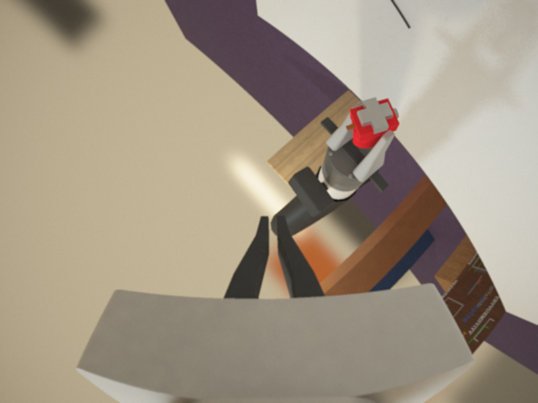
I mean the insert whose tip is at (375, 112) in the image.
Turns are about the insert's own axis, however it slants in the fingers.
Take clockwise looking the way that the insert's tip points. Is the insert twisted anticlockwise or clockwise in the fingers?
anticlockwise
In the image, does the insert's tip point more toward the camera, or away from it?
toward
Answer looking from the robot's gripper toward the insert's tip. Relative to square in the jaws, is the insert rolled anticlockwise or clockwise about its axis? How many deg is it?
anticlockwise, 23 degrees
